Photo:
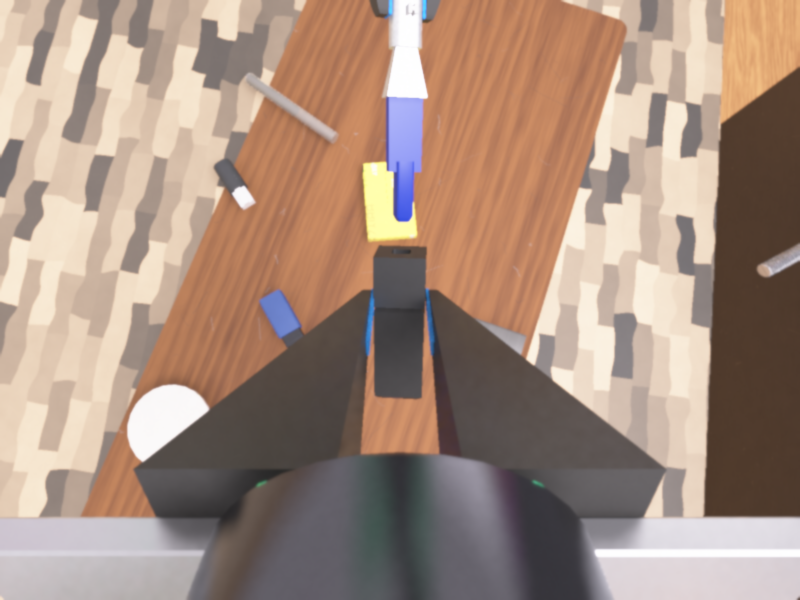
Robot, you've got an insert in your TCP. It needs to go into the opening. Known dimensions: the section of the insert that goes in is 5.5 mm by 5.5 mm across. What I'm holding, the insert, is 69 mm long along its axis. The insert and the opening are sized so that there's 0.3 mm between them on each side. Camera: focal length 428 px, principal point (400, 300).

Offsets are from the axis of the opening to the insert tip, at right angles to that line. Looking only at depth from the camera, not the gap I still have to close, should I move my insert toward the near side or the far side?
Toward the near side.
